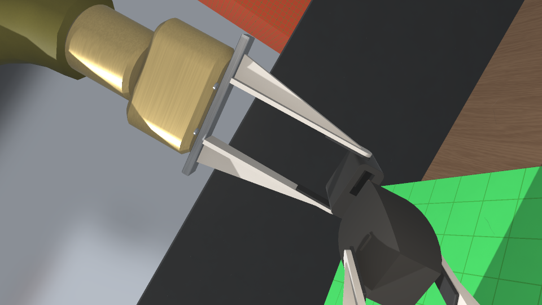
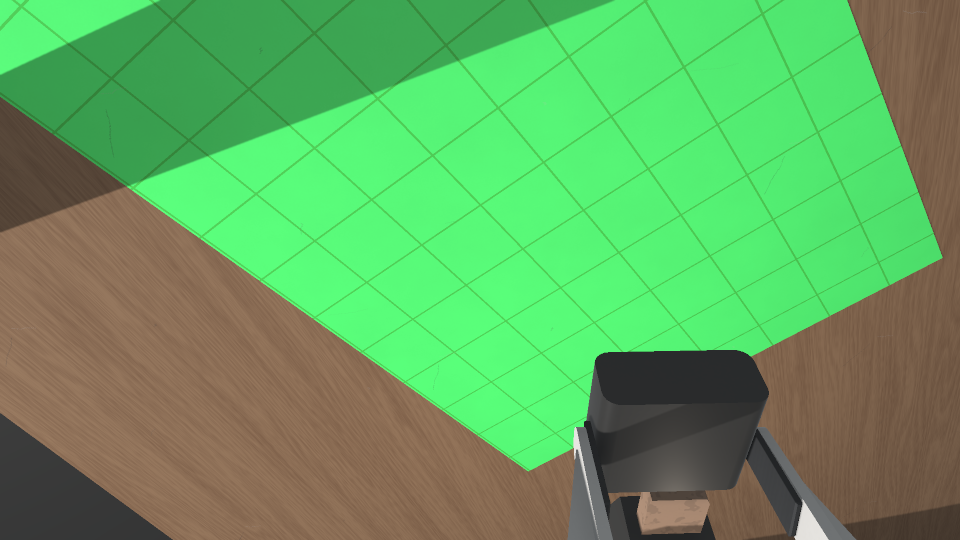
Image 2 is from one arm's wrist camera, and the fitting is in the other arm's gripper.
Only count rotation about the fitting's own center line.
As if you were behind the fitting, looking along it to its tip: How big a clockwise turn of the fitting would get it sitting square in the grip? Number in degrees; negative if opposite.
-28
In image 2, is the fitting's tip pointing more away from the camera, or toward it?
toward
